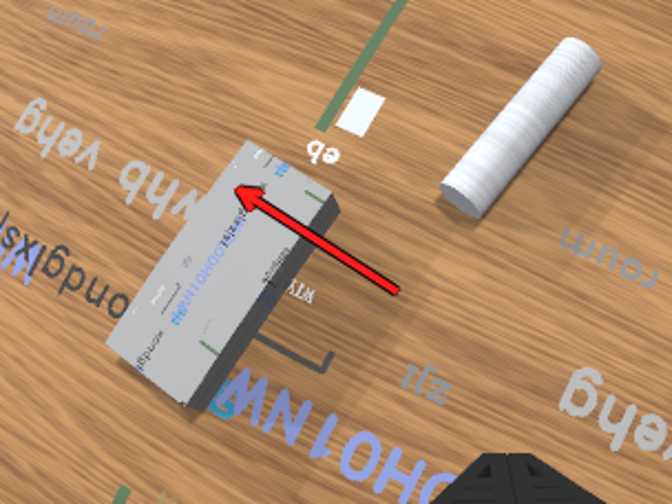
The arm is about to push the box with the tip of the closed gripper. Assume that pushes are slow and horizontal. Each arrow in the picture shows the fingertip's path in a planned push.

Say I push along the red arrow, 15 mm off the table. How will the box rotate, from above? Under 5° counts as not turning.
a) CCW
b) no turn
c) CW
a
